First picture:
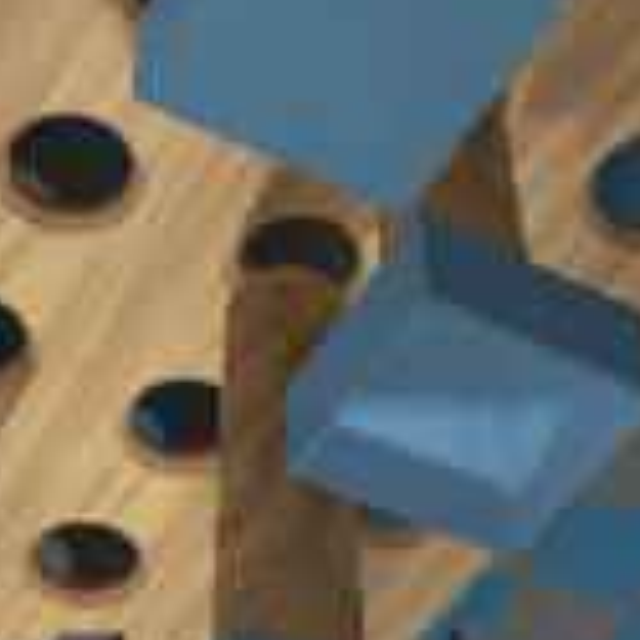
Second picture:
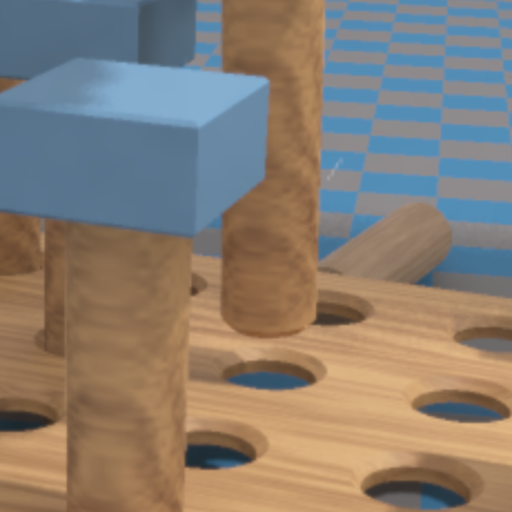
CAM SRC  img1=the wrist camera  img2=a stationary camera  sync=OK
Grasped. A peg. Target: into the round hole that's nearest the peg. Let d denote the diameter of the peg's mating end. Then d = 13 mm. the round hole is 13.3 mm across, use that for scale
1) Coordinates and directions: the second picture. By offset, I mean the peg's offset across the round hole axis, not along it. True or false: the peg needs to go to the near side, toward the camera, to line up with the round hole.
False
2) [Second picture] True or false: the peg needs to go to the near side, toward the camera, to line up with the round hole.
False
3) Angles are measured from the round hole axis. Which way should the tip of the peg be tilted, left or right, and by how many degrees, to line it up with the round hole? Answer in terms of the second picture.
Left, 2 degrees
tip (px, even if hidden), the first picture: (287, 308)
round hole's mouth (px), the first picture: (300, 271)
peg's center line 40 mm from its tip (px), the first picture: (287, 591)
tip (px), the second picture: (268, 324)
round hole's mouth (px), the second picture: (269, 367)
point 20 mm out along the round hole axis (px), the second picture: (277, 229)
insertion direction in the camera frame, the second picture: [-0.02, 0.90, 0.44]
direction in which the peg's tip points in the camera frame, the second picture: [0.02, 0.89, 0.45]
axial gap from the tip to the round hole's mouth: 7.0 mm
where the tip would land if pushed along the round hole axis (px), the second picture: (265, 371)
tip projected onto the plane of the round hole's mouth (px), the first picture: (287, 265)
